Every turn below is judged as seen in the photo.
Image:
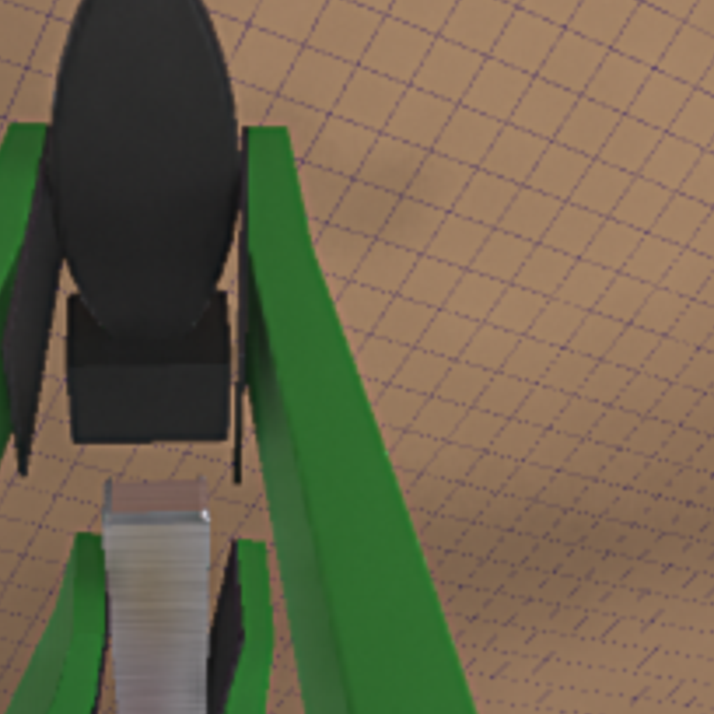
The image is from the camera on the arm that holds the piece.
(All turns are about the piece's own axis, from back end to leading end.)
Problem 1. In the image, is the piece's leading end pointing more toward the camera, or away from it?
away

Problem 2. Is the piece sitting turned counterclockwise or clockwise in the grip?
counterclockwise
